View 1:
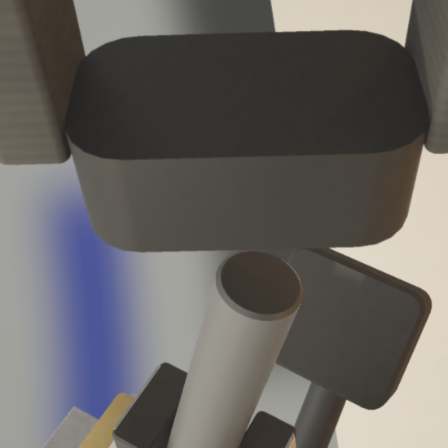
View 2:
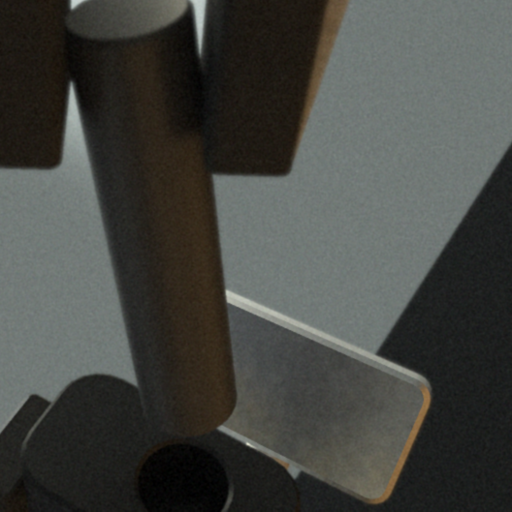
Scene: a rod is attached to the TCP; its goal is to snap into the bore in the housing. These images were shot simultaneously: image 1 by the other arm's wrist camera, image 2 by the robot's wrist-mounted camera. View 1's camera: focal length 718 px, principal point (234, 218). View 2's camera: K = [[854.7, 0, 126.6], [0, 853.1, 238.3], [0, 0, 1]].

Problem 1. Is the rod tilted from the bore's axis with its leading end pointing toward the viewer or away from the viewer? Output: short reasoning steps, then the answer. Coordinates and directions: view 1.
Leading end at (260, 281)
50 mm back along its center line: (203, 442)
If it were straight, that would be at (261, 432)
The difference has a component of 14.4 px toward the viewer
At about 4.78 px/mm, that's 14.4 / 4.78 = 3.0 mm
Its back end leans asin(3.0 / 50) = 3° that way, so its leading end points away from the viewer
Answer: away
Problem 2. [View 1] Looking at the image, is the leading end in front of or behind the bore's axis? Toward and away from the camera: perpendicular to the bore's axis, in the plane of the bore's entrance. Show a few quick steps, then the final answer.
View 1: leading end at (260, 281), bore at (277, 188)
View 2: leading end at (189, 401), bore at (183, 482)
Let g be the gap along the axis, d the offset away from view 1's camera, and s the offset to the right in view 1
s ≈ -2.3 mm
In view 1 it looks 13.7 mm out along the axis: 0.7 g - 0.72 d - 0.01 s = 13.7
In view 2 it looks 11.1 mm out along the axis: 0.45 g - 0.85 d - 0.29 s = 11.1
Solving: g = 15.2 mm, d = -4.2 mm
Answer: in front
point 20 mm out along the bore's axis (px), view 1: (275, 278)
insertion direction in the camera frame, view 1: [-0.03, -0.67, -0.74]
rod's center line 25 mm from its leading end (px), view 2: (167, 267)
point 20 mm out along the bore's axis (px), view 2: (193, 413)
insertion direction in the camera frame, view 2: [-0.02, 0.67, 0.74]
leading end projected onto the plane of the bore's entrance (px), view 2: (182, 454)
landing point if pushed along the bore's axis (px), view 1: (260, 211)
